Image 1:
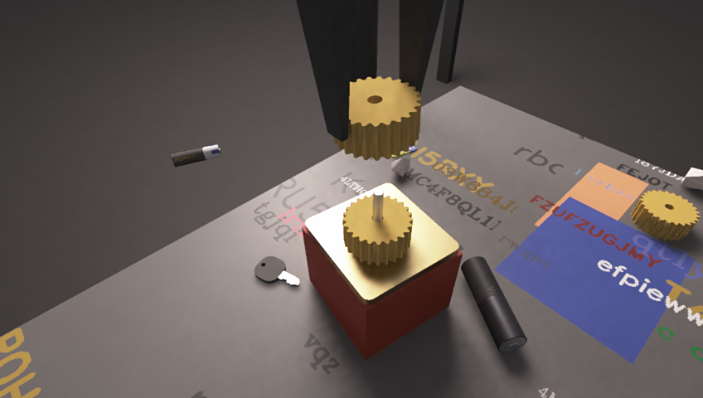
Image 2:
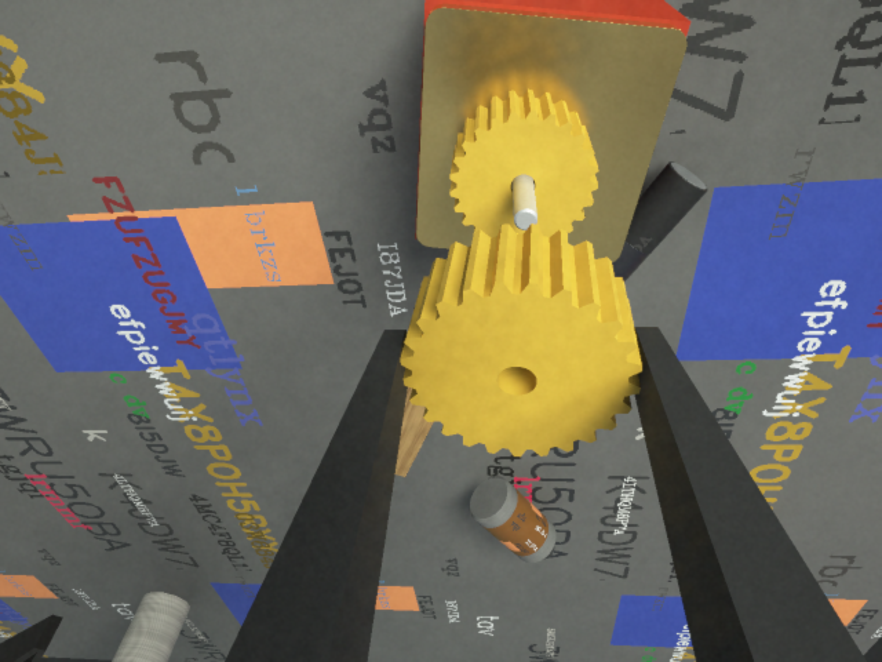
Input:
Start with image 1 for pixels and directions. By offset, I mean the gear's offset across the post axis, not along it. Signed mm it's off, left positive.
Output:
2.3 mm

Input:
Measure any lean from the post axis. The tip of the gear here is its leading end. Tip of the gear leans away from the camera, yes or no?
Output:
Yes

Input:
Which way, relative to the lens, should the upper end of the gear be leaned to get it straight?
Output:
Away from the lens

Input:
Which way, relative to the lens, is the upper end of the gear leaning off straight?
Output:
Toward the lens

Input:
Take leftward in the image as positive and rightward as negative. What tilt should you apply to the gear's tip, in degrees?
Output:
3°

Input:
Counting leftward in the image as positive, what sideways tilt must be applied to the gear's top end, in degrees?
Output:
-3°

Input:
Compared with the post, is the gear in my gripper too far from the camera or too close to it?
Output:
It's too close to the camera.

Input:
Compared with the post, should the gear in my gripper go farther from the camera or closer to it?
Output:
It should go farther from the camera.
